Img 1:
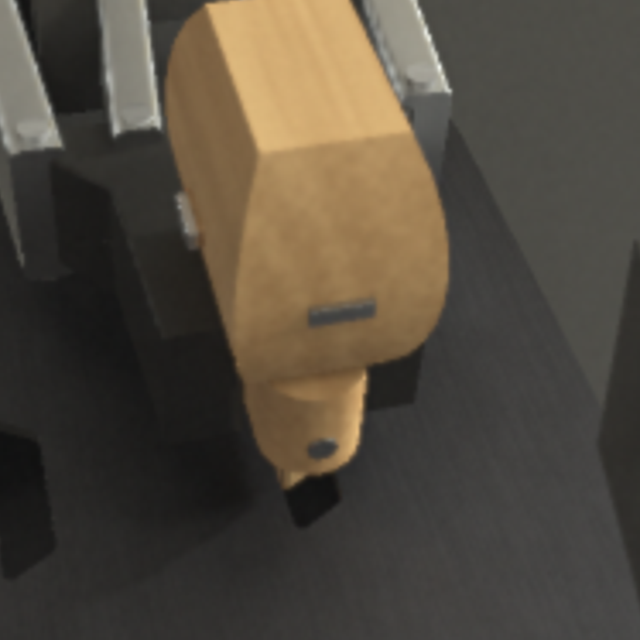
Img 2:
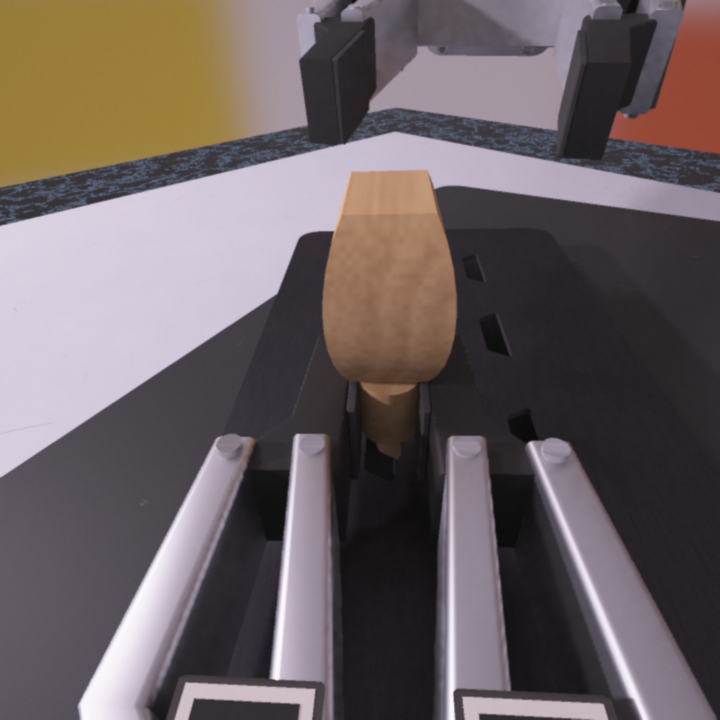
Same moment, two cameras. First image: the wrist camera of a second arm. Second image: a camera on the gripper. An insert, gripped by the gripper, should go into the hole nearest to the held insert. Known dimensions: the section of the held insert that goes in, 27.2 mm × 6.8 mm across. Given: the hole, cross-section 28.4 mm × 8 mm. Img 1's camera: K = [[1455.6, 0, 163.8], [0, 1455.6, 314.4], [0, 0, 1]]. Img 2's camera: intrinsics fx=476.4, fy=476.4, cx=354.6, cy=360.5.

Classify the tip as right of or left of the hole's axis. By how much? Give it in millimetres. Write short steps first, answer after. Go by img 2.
Tip at (388, 429), hole at (379, 440)
Gap along the axis ≈ 4.4 mm
Pushed straight in, it lands at (388, 441)
Its miss has a component of 8.9 px right
Scale that way ≈ 3.58 px/mm
Offset = 8.9 / 3.58 = 2.5 mm
So: Right, 2.5 mm
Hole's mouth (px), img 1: (298, 445)
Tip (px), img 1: (282, 429)
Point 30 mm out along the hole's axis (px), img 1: (307, 304)
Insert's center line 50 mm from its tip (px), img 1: (297, 165)
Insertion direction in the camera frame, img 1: [0.03, 0.68, 0.73]
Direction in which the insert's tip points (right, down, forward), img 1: [0.02, 0.68, 0.73]
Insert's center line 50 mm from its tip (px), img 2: (388, 260)
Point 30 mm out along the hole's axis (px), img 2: (378, 354)
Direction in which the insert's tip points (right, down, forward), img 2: [0.04, 0.80, 0.59]
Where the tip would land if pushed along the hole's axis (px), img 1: (281, 448)
